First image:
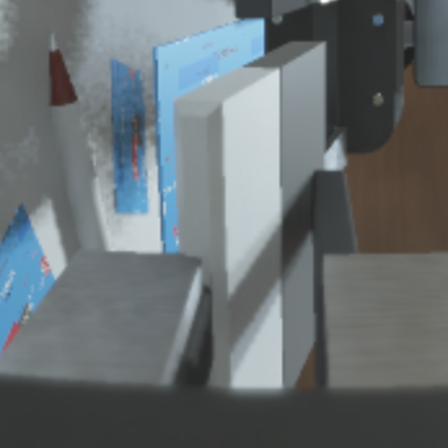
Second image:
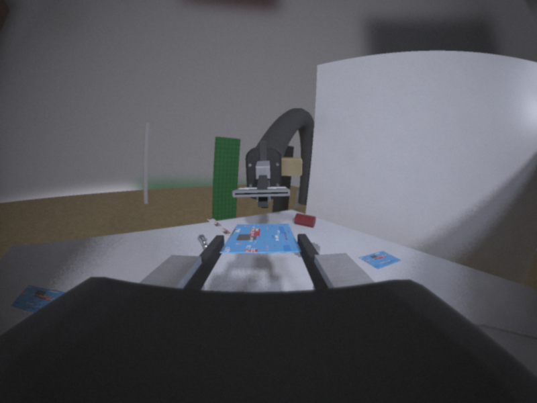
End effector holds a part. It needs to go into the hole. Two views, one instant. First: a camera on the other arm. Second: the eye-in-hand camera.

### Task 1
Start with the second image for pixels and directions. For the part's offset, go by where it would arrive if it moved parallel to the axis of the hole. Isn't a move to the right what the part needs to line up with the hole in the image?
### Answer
No

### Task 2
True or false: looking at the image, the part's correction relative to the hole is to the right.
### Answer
False

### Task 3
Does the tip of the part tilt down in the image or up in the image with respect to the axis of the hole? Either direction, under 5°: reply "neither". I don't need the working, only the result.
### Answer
neither

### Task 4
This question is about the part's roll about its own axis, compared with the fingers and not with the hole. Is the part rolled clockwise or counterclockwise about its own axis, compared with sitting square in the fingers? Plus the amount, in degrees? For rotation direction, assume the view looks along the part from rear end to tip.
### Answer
0°

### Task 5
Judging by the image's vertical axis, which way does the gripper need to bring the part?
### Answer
Up

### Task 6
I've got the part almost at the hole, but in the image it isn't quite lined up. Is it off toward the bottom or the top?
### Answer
bottom

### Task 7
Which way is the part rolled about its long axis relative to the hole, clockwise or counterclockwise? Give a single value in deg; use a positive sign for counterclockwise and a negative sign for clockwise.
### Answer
0
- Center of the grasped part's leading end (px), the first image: [159, 173]
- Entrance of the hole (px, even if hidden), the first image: [308, 187]
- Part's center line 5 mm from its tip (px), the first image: [167, 167]
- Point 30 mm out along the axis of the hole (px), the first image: [334, 152]
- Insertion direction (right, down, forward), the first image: [-0.21, 0.13, -0.97]
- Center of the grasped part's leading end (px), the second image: [262, 224]
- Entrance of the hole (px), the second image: [261, 193]
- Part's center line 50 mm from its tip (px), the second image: [261, 237]
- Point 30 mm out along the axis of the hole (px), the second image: [260, 195]
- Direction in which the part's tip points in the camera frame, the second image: [0.01, -0.11, 0.99]
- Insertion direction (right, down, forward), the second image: [0.01, -0.11, 0.99]
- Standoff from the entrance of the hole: 0 mm
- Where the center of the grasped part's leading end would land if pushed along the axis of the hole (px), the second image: [262, 224]
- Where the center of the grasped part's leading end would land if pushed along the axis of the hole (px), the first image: [158, 174]
